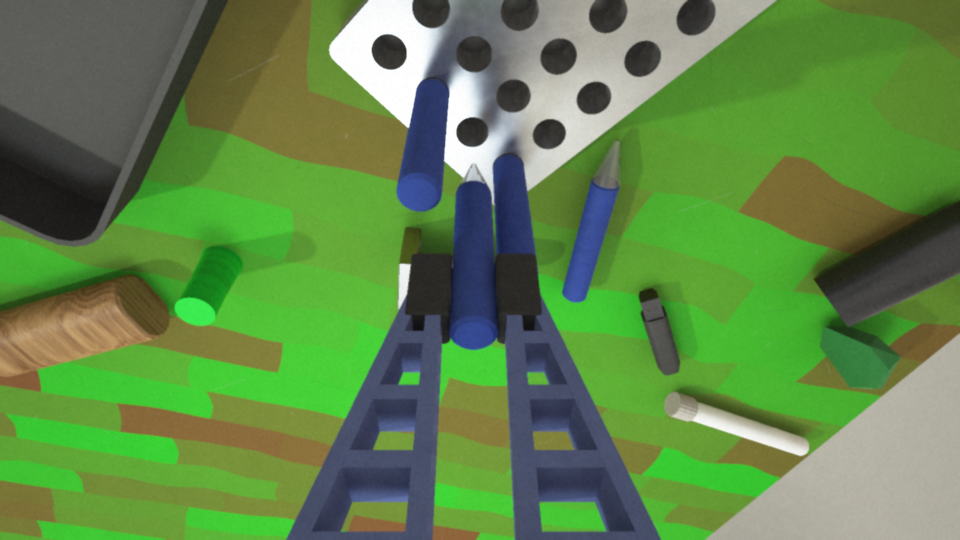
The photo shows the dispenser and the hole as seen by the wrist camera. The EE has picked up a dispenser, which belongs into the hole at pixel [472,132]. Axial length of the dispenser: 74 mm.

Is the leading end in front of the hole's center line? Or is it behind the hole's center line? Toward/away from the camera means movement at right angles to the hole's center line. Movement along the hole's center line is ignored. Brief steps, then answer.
Leading end at (473, 165), hole at (472, 132)
Gap along the axis ≈ 9.3 mm
Pushed straight in, it lands at (473, 151)
Its miss has a component of 19.2 px away from the viewer
Scale that way ≈ 2.79 px/mm
Offset = 19.2 / 2.79 = 6.9 mm
=> Behind
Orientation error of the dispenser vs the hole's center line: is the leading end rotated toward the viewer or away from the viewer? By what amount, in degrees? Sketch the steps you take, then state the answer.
Leading end at (473, 165)
50 mm back along its center line: (473, 266)
If it were straight, that would be at (473, 266)
The difference has a component of 0.0 px away from the viewer
At about 3.09 px/mm, that's 0.0 / 3.09 = 0.0 mm
Its rear end leans asin(0.0 / 50) = 0° that way
=> 0°
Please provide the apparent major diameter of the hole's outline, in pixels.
33
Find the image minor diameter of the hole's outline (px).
30
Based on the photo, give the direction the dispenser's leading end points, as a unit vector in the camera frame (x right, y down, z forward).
[0.00, -0.64, 0.77]
